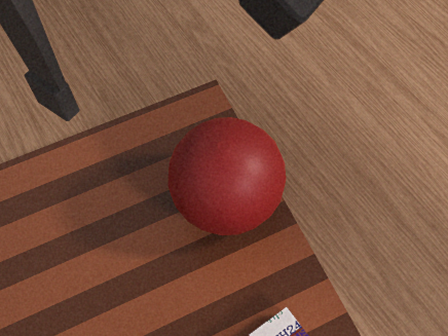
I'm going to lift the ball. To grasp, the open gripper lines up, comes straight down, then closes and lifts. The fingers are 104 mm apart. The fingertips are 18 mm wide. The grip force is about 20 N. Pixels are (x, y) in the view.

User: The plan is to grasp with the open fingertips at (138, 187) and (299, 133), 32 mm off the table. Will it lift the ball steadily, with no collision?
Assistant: Yes.
